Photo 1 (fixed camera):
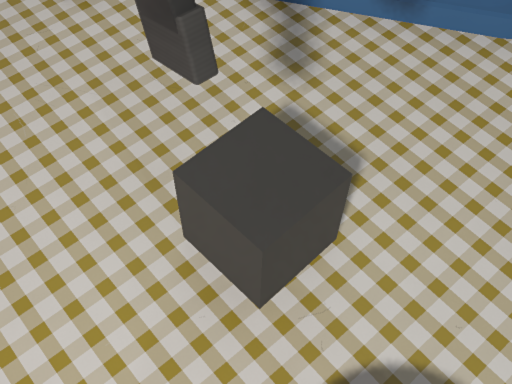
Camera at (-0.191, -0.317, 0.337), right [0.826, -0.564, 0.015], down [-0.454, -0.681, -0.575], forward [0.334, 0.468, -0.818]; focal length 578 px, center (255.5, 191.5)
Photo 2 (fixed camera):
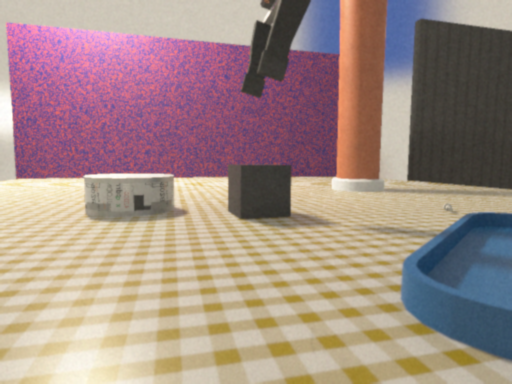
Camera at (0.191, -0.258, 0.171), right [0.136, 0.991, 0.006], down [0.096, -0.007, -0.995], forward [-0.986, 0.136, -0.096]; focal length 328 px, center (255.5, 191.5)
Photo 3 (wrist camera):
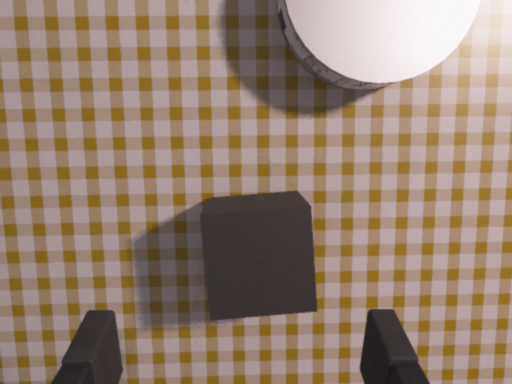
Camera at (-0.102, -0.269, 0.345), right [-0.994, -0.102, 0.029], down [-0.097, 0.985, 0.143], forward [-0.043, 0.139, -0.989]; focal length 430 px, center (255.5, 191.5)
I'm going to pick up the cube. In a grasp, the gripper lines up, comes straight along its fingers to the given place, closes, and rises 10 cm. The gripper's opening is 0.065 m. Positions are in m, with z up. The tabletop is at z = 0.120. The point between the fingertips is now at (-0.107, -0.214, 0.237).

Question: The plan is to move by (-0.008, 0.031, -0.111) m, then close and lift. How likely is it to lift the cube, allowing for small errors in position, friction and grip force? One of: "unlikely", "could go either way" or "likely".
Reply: could go either way

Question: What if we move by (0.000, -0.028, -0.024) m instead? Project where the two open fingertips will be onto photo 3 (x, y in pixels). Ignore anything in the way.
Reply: (146, 219) and (354, 220)

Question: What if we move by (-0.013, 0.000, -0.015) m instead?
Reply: (177, 321) and (391, 320)

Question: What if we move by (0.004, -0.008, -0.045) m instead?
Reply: (145, 260) and (322, 260)

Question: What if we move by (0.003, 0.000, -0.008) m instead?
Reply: (117, 327) and (346, 326)

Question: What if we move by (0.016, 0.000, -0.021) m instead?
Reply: (87, 304) and (295, 303)
